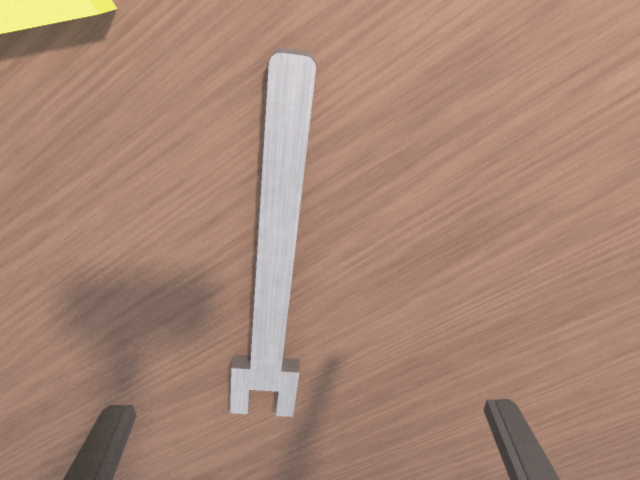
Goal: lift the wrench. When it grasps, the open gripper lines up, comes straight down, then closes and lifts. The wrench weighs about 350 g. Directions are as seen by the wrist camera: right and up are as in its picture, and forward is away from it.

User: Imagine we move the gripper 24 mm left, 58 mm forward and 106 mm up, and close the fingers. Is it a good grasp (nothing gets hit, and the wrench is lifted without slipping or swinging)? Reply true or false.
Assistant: false
